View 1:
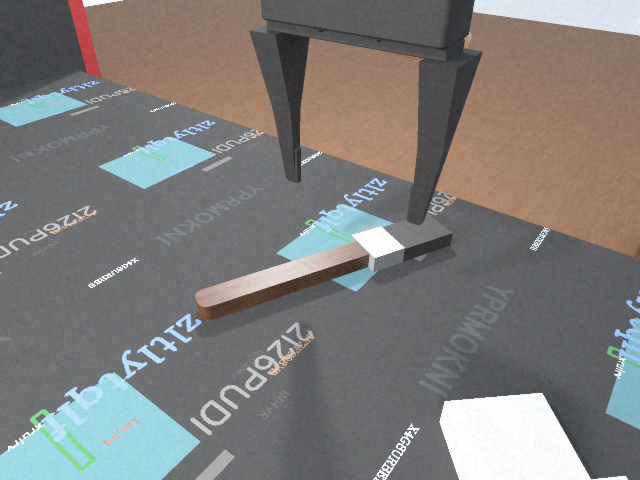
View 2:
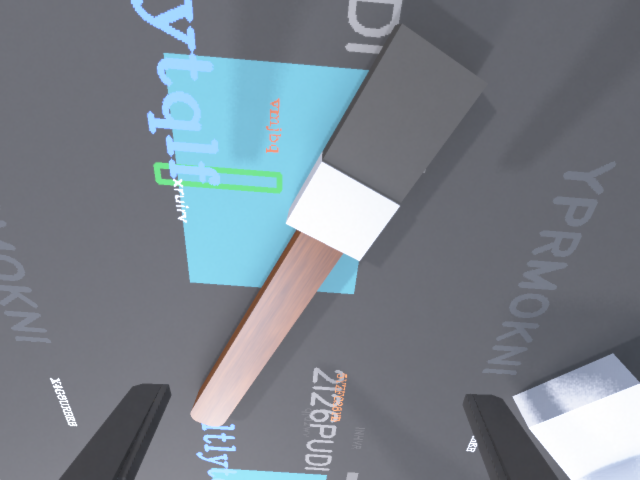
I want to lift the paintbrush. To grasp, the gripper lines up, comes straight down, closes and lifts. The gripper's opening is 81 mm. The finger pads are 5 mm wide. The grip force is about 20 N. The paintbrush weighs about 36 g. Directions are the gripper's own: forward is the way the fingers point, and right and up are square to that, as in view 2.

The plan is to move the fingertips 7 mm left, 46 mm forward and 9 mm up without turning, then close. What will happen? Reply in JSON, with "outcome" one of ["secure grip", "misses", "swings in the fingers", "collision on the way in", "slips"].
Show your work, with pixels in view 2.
Open fingertips: (195, 270) and (411, 277)
Their height above the table: 16 mm
Way in: clear.
Between the pads: nothing. They close 4 mm short of it.
Answer: {"outcome": "misses"}
